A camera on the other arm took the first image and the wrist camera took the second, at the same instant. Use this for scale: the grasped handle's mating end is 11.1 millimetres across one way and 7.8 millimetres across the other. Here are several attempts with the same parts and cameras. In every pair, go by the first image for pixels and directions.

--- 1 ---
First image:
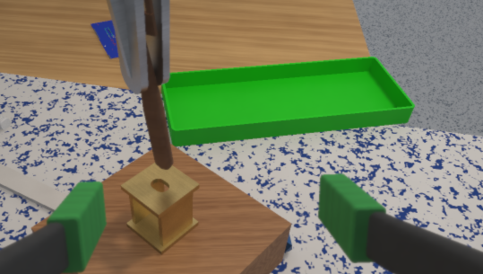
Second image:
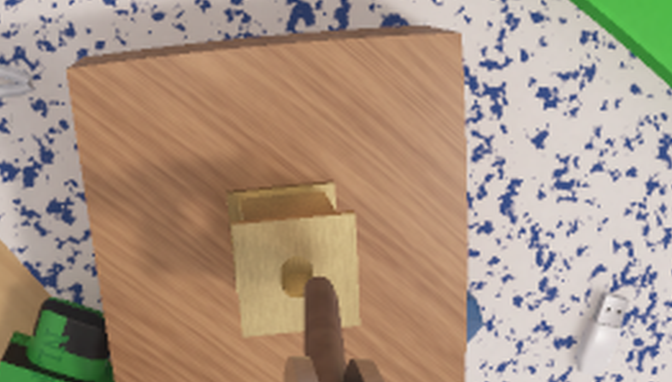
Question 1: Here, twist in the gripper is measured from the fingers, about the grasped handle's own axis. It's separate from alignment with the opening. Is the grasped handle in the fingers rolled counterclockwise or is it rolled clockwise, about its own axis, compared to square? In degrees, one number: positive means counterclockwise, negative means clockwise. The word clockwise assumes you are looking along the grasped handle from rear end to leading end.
27
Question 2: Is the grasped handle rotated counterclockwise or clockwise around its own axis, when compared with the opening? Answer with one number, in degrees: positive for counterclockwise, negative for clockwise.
18
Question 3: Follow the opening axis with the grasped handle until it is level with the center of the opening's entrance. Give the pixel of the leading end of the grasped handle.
[165, 181]
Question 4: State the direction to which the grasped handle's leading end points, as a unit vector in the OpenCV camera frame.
[0.07, 0.63, 0.77]
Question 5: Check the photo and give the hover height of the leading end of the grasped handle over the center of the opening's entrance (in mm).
12 mm

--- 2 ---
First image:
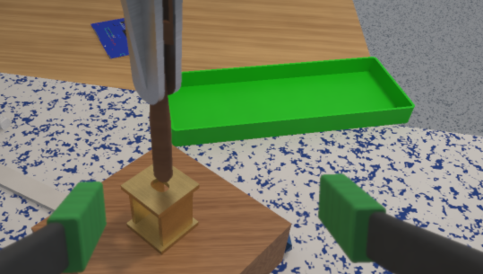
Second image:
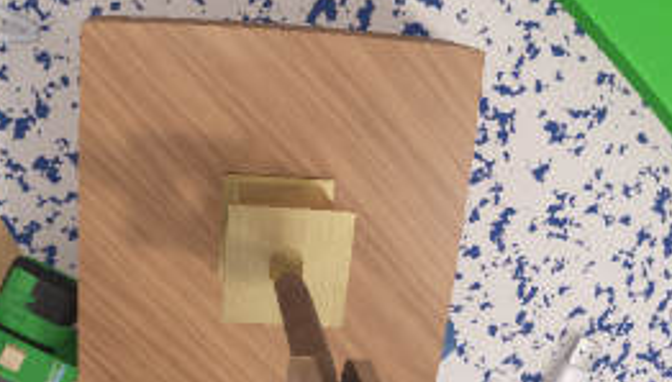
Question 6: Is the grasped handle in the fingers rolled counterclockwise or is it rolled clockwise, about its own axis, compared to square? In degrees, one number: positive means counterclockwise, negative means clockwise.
32
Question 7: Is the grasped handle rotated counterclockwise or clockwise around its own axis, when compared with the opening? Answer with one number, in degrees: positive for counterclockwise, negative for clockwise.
32
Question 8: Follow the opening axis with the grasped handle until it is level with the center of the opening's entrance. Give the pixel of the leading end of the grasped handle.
[164, 186]
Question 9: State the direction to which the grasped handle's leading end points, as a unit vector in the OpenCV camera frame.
[-0.02, 0.68, 0.73]
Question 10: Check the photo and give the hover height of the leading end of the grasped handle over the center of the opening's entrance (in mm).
6 mm

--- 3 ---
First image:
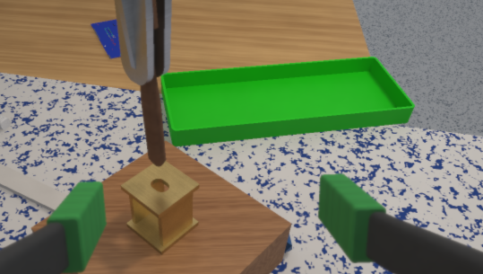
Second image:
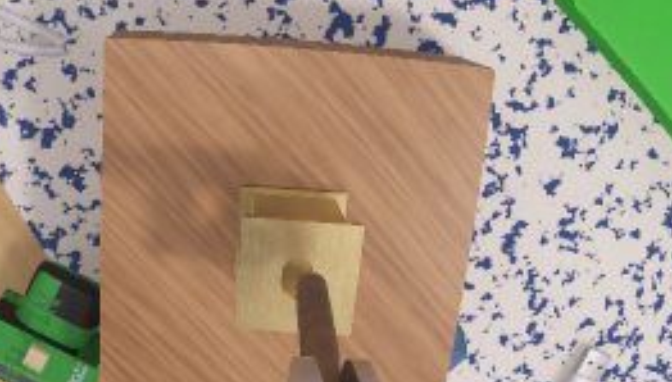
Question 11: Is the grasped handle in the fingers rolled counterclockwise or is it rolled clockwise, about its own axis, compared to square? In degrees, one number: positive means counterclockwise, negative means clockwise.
0
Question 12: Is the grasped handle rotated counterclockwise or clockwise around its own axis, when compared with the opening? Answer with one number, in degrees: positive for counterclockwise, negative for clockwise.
0
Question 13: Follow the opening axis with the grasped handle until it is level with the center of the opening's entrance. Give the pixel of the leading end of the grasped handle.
[158, 180]
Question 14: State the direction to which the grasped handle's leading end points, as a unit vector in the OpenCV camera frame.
[0.01, 0.66, 0.75]
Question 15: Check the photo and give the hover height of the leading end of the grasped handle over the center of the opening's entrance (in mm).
15 mm

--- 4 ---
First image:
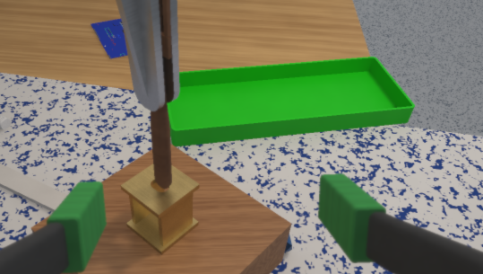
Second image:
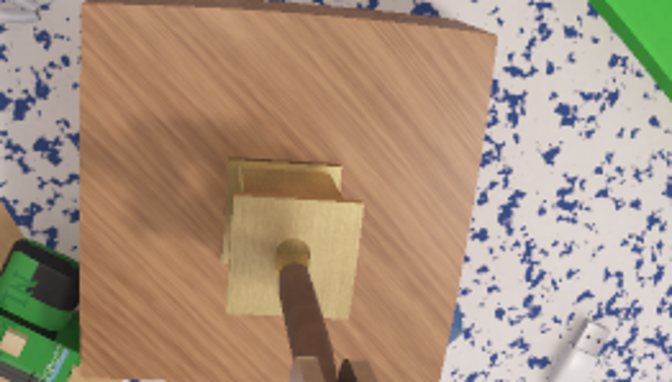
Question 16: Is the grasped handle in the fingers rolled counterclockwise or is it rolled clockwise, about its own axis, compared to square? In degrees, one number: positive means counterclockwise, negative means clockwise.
0
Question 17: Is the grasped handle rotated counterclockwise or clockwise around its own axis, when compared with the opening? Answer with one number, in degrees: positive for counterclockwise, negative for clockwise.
0
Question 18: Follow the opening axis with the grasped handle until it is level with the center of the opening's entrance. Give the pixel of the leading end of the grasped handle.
[163, 188]
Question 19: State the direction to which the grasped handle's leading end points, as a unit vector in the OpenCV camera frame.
[-0.02, 0.68, 0.73]
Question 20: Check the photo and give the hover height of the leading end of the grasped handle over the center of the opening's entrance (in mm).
3 mm

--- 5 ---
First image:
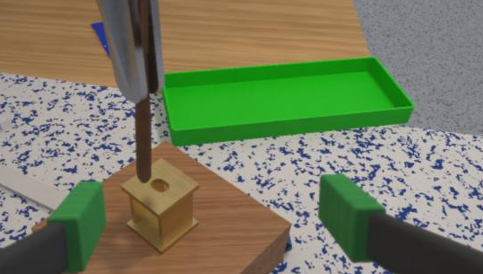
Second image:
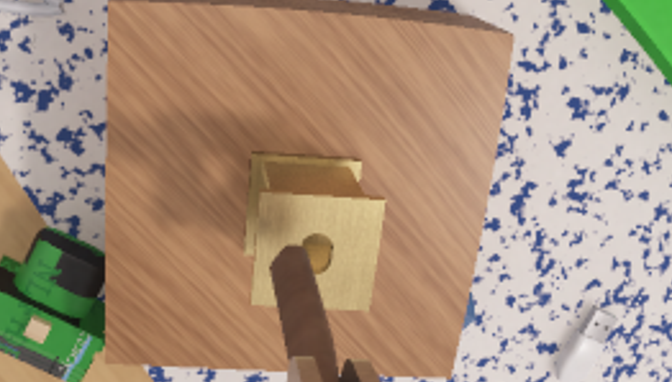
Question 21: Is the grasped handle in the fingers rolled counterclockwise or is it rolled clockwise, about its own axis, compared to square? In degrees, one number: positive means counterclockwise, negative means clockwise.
-32
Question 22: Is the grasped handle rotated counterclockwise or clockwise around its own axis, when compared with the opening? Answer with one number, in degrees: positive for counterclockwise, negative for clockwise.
-32
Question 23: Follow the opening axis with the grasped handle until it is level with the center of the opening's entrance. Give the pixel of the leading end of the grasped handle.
[145, 190]
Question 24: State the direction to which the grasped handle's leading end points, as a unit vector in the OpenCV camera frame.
[-0.09, 0.66, 0.75]
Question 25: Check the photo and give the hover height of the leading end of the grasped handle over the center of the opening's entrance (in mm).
10 mm
